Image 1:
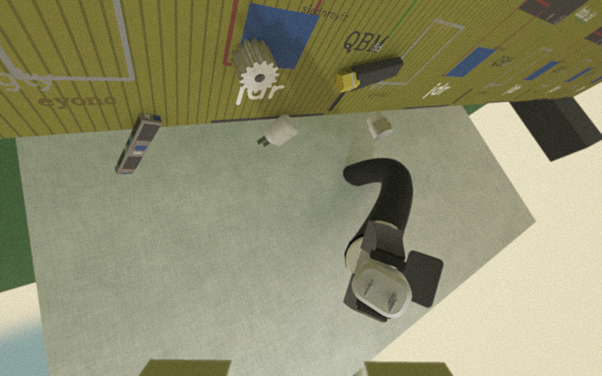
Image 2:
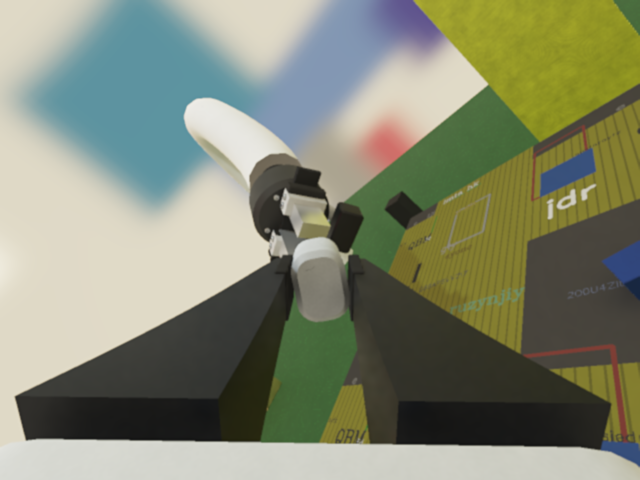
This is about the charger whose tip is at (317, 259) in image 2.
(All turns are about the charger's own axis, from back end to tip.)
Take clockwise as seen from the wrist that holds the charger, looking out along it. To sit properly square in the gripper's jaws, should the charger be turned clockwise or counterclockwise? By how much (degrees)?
10.5° clockwise
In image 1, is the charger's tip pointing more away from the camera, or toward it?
Toward
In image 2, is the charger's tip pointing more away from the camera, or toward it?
Away
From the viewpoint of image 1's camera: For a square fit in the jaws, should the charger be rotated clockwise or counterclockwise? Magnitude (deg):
10.5° counterclockwise
